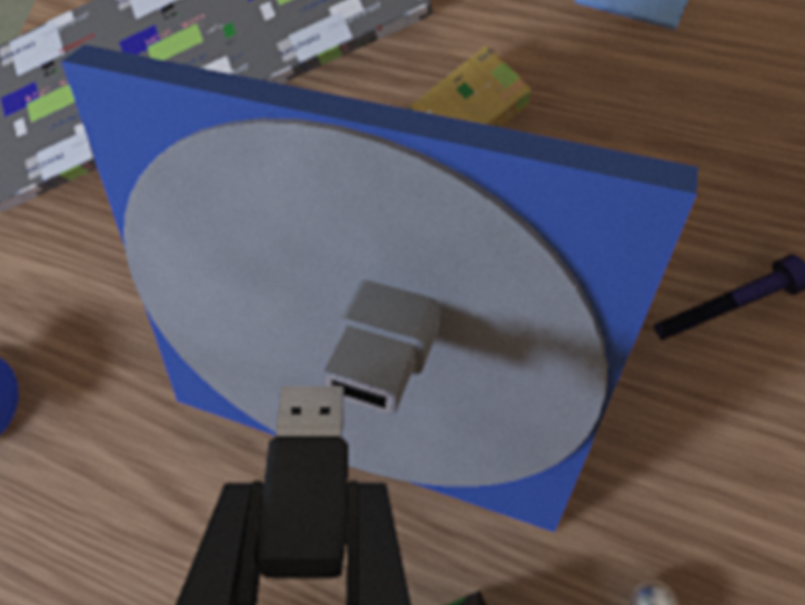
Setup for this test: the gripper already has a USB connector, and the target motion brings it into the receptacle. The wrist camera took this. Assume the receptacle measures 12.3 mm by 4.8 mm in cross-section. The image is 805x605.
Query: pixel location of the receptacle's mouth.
(358,393)
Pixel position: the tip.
(312,392)
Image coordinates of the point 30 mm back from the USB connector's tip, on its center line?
(302,545)
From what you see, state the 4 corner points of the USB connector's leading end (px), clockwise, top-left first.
(280,385), (343,385), (343,399), (282,399)
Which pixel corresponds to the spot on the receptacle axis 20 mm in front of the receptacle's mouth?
(320,477)
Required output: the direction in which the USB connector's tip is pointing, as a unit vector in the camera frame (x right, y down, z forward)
[0.00, -0.66, 0.75]
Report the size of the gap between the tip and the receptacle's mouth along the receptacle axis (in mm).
8 mm
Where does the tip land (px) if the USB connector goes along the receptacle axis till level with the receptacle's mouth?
(329,360)
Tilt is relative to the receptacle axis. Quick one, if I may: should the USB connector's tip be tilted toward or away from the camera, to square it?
Toward
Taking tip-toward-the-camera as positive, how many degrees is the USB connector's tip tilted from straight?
-8.6 degrees
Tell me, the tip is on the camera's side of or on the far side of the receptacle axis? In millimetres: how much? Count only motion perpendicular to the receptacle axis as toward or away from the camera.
Camera's side, 6 mm
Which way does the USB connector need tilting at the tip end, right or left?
Right
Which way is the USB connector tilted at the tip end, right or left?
Left
